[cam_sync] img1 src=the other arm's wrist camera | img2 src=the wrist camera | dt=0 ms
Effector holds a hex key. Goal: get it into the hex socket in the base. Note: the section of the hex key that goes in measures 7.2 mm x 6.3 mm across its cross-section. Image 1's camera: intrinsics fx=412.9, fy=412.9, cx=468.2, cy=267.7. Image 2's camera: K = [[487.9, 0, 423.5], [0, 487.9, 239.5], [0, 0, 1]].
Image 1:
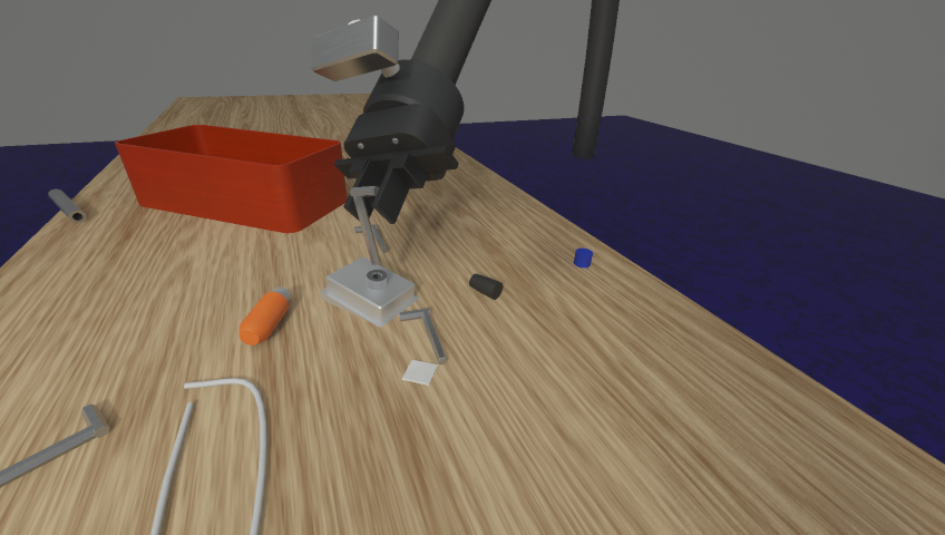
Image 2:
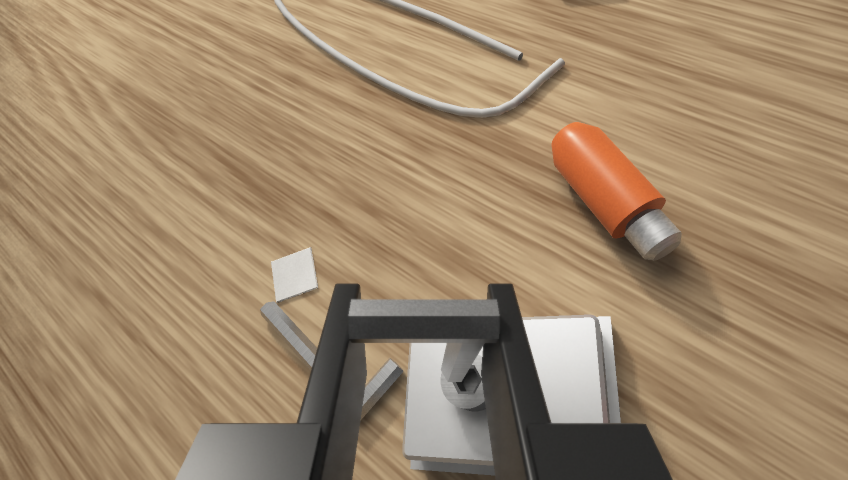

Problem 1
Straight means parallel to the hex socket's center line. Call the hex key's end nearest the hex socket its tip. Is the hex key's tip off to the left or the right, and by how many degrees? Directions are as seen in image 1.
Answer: The right, 15°

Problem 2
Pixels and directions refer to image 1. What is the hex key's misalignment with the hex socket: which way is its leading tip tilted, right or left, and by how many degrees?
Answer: Right, 15 degrees

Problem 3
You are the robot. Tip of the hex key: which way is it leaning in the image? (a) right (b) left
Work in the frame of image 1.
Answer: a

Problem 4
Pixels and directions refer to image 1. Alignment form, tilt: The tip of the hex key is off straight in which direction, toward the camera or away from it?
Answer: The tip is off straight by 15° toward the camera.

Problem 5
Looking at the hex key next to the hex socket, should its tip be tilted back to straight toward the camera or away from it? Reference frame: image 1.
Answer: Its tip should be tilted back away from the camera.

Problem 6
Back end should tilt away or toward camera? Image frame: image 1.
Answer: toward

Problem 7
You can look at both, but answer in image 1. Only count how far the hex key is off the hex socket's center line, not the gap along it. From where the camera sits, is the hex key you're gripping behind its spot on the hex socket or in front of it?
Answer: In front

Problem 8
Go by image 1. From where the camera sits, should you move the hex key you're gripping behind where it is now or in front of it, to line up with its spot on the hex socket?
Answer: Behind
